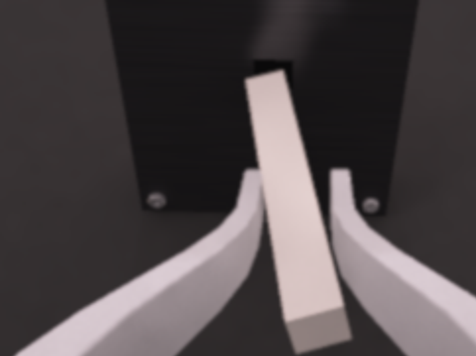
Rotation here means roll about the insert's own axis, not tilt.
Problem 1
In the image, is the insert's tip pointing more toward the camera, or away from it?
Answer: Away
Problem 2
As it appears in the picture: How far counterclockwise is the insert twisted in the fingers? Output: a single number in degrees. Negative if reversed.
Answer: 10
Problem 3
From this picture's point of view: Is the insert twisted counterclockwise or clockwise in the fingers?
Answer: Counterclockwise
